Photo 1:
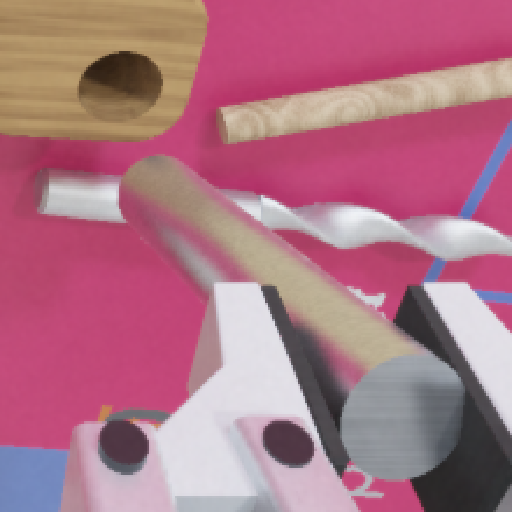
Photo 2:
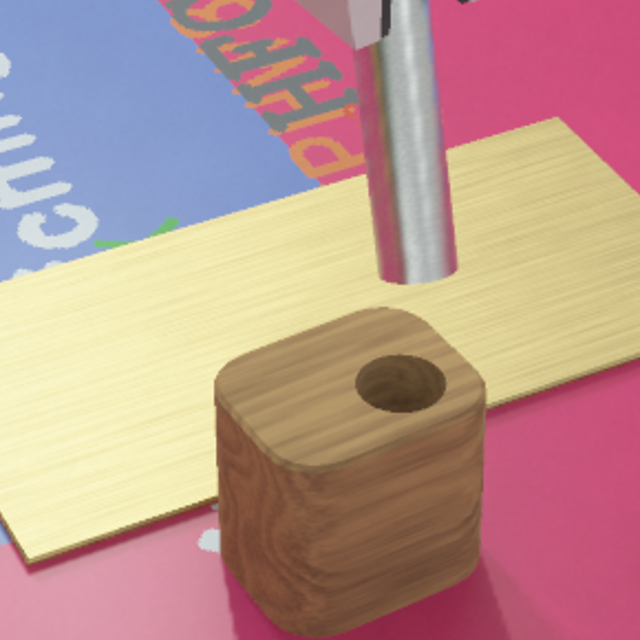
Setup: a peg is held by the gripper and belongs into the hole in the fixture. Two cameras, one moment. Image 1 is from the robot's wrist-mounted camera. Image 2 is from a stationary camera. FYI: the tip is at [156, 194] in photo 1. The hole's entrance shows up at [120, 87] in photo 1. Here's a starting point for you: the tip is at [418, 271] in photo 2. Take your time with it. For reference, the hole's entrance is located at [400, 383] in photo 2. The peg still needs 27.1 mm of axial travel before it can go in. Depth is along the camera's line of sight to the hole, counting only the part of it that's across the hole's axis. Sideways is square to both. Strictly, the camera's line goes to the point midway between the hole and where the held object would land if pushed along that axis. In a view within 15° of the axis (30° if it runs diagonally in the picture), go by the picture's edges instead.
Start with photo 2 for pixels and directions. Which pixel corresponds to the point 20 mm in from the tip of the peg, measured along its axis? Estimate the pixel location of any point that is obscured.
[405, 158]
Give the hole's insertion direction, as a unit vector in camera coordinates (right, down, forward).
[0.01, 0.81, 0.59]
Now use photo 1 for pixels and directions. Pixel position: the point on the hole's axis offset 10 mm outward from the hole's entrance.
[132, 117]
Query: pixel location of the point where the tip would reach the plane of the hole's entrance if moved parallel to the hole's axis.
[120, 103]
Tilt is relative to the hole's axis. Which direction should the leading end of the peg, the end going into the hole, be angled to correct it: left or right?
right
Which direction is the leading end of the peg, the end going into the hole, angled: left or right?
left
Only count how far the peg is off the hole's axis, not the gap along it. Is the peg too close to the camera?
No.
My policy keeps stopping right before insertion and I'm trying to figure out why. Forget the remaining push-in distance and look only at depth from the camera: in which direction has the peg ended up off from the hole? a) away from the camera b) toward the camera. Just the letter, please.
a
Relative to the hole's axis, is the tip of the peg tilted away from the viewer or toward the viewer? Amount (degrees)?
Away, 15°
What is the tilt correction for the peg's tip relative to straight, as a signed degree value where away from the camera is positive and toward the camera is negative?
-15°
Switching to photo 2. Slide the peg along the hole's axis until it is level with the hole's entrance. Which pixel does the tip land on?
[415, 393]
